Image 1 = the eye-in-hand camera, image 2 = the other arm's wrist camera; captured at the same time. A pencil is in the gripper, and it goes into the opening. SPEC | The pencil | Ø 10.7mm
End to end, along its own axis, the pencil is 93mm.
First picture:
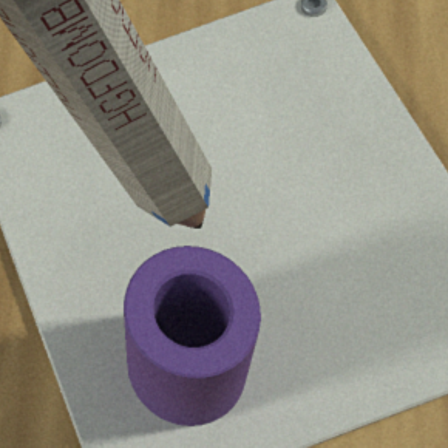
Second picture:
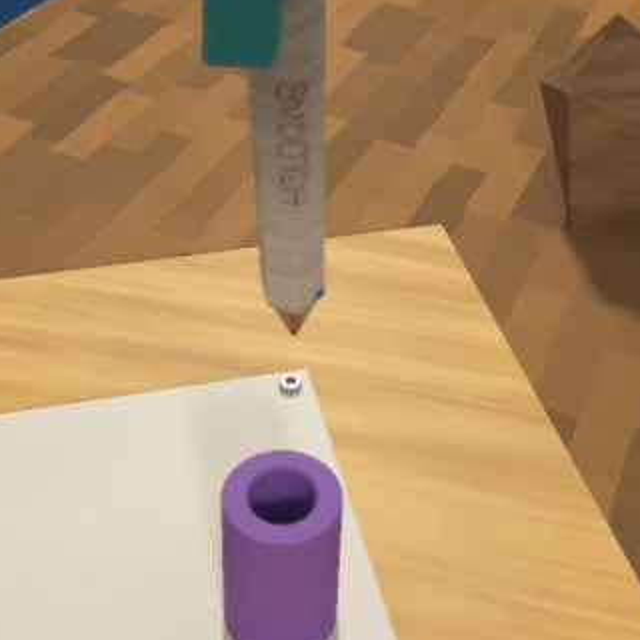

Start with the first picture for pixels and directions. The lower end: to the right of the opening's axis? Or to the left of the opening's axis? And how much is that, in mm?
left, 0.1 mm

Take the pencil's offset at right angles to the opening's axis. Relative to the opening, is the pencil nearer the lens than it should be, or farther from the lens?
Nearer
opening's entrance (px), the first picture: (191, 308)
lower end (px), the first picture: (198, 225)
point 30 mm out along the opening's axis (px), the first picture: (197, 241)
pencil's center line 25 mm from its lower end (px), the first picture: (149, 147)
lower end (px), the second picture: (294, 332)
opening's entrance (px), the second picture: (282, 495)
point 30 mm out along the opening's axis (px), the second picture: (283, 375)
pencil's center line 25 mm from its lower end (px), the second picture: (291, 241)
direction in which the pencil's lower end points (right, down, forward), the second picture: [0.01, 0.69, 0.73]
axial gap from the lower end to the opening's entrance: 40.1 mm
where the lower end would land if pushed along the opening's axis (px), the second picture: (290, 497)
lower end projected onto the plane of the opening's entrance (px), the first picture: (189, 318)
